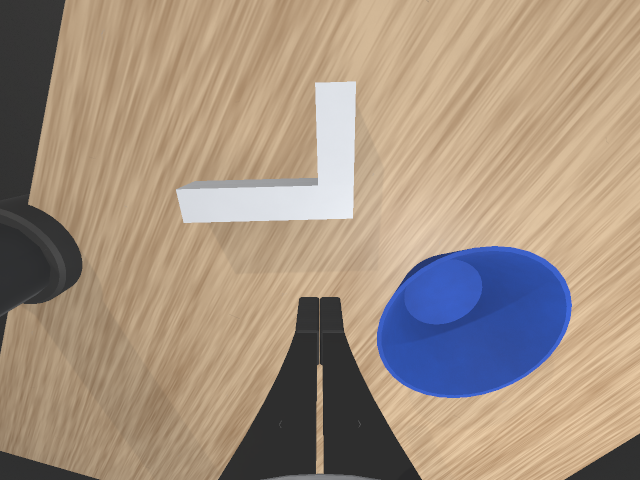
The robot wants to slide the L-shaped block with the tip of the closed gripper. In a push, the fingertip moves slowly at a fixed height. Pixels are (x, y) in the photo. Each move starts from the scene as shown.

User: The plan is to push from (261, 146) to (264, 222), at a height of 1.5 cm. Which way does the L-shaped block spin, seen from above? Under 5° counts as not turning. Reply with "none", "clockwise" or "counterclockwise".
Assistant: counterclockwise

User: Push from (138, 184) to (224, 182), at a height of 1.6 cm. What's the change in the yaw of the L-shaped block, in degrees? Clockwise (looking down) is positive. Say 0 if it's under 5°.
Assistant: 0

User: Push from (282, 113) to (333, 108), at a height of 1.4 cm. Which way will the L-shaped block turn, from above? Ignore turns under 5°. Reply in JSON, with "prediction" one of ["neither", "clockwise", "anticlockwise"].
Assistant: {"prediction": "clockwise"}
